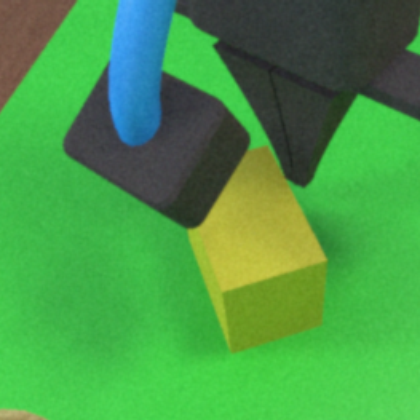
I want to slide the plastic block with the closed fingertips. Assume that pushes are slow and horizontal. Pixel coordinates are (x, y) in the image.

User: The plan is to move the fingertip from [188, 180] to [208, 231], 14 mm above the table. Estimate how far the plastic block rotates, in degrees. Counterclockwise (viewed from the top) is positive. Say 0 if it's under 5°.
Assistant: 16

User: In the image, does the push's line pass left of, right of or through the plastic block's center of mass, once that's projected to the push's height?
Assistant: Left of it

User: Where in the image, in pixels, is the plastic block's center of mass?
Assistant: [249, 248]

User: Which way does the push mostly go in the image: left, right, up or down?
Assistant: down
